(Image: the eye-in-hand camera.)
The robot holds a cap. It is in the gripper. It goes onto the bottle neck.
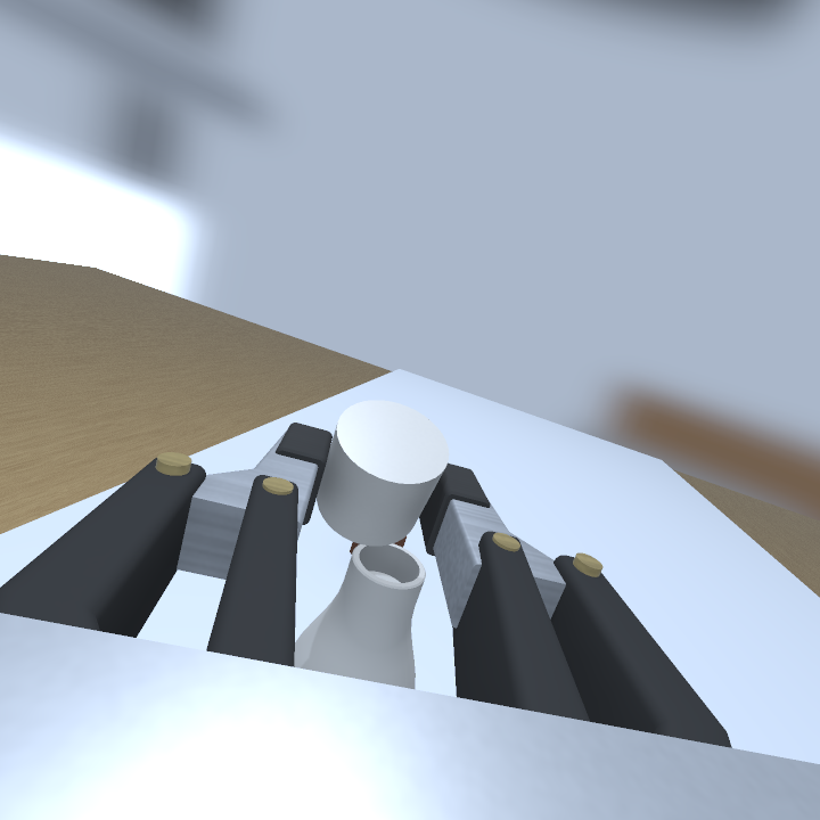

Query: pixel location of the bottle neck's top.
(389, 562)
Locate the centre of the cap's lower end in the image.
(368, 501)
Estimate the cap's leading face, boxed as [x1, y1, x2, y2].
[316, 463, 416, 546]
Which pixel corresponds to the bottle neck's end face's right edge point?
(426, 574)
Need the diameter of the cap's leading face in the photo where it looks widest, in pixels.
103
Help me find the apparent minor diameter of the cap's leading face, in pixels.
80
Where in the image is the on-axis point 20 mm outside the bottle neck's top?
(413, 492)
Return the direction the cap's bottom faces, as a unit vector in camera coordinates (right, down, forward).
[-0.31, 0.74, 0.60]
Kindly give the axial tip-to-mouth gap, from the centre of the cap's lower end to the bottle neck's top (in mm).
15.6
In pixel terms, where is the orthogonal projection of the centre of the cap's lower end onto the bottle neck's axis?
(408, 508)
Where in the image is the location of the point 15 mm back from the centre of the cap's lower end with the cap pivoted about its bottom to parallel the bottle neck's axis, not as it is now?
(386, 444)
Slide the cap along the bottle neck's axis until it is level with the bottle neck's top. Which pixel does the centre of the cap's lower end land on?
(350, 557)
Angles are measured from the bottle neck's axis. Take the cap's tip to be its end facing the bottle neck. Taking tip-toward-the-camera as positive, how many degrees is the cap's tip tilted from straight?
-23 degrees
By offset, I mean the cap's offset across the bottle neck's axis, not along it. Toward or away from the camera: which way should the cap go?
Away from the camera
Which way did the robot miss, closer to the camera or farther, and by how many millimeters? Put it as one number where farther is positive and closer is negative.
-3.6 mm
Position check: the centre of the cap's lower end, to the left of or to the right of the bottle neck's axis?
Left
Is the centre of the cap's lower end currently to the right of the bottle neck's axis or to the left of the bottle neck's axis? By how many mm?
9.7 mm left
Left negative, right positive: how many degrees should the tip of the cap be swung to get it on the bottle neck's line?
4°
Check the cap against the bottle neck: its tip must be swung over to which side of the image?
Right
